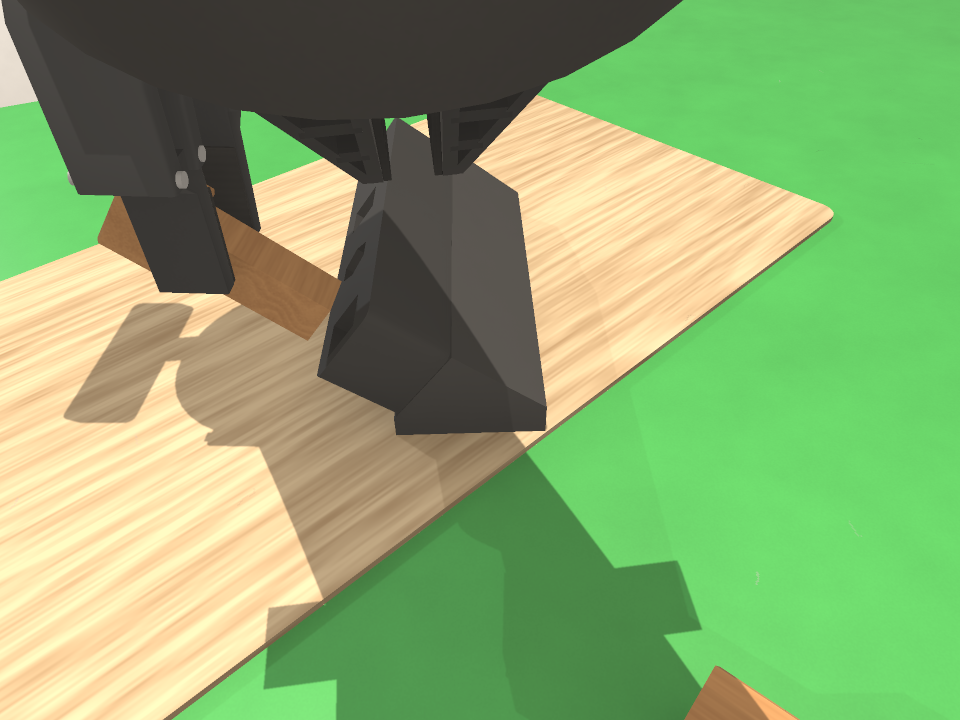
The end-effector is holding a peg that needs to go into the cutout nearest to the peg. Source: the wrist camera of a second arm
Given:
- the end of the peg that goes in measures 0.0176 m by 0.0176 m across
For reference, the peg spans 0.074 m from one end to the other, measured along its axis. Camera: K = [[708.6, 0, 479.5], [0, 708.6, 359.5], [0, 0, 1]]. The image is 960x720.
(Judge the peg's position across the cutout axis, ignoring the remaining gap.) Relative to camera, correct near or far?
Near
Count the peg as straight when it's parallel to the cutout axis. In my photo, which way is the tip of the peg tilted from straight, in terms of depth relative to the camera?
Toward the camera
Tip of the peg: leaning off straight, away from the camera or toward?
Toward
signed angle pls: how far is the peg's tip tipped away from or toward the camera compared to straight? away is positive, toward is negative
-4°
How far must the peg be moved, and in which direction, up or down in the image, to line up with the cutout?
1.8 mm down
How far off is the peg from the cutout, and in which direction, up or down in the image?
1.8 mm up
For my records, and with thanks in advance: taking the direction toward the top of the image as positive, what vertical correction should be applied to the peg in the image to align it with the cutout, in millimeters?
-1.8 mm
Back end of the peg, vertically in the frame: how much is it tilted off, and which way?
3°, up
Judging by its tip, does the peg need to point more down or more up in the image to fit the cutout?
up
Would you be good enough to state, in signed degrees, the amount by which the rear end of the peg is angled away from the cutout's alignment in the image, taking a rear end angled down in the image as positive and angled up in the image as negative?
-3°
